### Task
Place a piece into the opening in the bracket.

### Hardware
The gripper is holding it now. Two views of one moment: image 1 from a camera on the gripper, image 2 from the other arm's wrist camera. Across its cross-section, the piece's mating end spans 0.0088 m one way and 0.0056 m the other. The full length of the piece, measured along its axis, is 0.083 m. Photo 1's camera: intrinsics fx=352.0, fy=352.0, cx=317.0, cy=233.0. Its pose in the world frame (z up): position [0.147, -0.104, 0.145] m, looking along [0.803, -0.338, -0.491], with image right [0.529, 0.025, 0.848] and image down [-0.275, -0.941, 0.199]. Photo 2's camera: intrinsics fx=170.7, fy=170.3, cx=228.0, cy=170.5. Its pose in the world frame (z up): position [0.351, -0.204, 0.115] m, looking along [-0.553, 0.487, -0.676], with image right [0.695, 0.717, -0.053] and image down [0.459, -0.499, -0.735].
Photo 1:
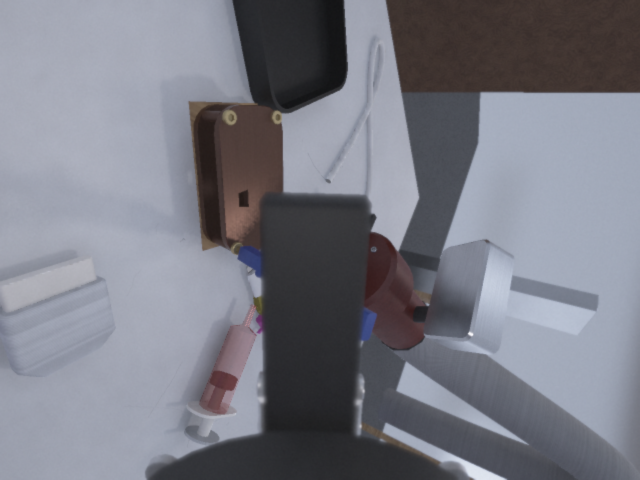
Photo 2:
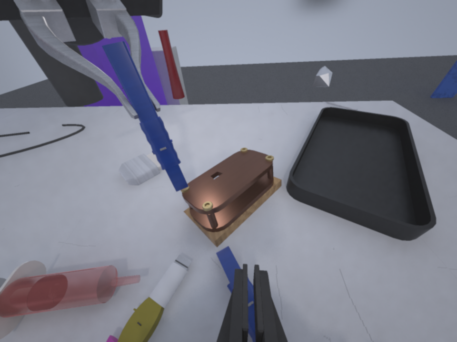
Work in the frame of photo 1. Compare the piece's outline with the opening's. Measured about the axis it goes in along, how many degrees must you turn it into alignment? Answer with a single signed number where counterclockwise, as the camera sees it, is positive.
+20 degrees

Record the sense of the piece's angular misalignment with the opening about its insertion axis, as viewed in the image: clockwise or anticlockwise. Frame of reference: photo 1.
clockwise

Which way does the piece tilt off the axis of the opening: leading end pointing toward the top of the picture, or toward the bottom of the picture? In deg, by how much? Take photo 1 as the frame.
3° up

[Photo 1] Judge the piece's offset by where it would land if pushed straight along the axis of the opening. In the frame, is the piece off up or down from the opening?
down

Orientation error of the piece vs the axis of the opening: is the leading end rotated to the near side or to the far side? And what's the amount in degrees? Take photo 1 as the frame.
6° to the far side

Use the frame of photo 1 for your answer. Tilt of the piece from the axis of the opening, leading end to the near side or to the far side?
far side

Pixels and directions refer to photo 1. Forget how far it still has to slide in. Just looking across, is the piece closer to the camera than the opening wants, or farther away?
farther away

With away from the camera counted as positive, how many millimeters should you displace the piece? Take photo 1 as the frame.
-9.1 mm
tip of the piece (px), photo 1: (243, 253)
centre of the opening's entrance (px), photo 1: (243, 199)
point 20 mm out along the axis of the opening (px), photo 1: (269, 207)
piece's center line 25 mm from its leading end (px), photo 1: (271, 269)
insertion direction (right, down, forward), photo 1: [-0.74, -0.25, 0.63]
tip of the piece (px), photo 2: (182, 187)
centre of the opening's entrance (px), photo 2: (216, 175)
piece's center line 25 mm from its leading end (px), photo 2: (167, 155)
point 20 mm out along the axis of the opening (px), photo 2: (209, 152)
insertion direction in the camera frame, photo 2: [0.18, 0.81, 0.56]
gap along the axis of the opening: 4.1 mm
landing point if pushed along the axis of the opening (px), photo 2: (183, 191)
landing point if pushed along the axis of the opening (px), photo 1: (238, 250)
